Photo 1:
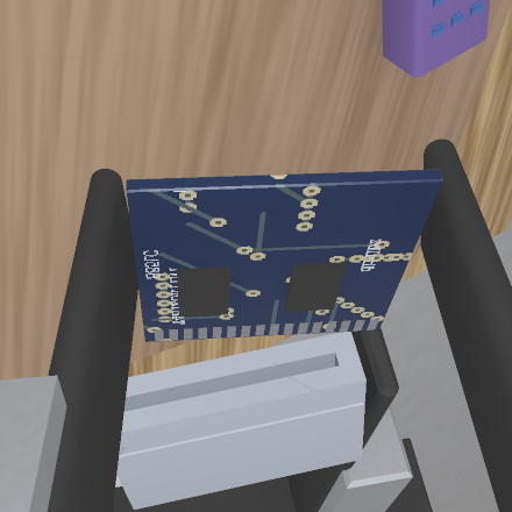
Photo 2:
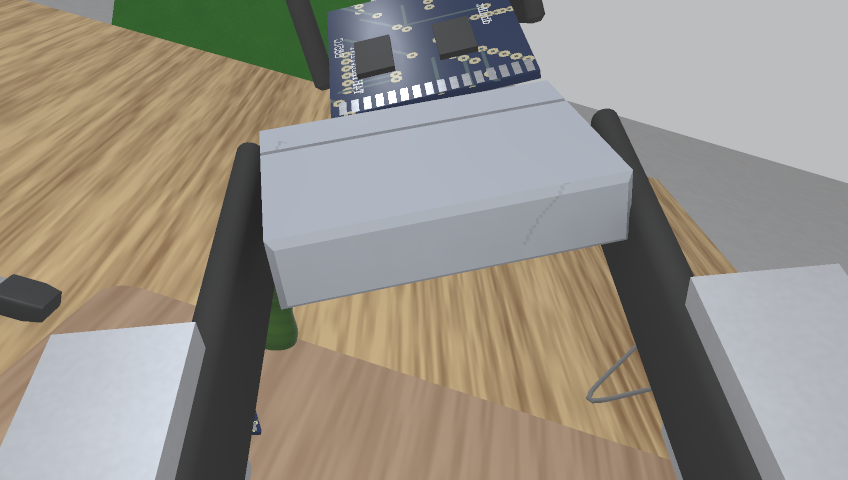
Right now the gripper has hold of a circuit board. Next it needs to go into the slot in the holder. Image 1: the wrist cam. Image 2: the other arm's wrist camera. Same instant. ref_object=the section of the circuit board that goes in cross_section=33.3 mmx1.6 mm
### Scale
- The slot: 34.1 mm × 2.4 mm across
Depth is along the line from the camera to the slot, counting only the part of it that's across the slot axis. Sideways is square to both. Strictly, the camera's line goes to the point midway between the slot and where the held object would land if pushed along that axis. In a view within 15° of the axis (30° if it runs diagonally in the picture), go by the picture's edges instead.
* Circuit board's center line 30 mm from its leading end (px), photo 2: (416, 14)
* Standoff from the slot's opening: 12 mm
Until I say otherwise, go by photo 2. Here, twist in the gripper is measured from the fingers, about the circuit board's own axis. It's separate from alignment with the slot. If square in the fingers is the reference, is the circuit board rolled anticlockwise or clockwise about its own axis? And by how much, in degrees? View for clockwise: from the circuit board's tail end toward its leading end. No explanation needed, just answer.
Anticlockwise, 1°
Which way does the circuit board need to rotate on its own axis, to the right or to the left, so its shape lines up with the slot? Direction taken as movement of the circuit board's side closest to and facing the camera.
Right
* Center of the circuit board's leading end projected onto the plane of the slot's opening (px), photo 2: (452, 128)
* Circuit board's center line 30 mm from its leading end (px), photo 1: (280, 221)
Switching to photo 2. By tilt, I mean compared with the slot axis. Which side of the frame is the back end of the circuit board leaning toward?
Right
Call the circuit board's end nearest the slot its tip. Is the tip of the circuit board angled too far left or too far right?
Too far left
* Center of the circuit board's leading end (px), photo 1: (263, 331)
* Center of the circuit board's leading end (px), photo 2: (435, 99)
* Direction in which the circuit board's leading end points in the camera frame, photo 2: [0.11, 0.66, -0.74]
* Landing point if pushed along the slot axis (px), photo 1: (268, 372)
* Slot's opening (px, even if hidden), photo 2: (409, 134)
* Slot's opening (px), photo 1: (228, 382)
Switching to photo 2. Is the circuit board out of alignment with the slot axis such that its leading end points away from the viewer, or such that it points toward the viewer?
Away
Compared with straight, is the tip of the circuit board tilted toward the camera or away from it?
The tip is tilted 7° away from the camera.
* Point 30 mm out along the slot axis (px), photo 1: (205, 266)
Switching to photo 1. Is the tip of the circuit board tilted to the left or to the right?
The tip is tilted to the left.
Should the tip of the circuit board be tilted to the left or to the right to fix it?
The tip should be tilted to the right.
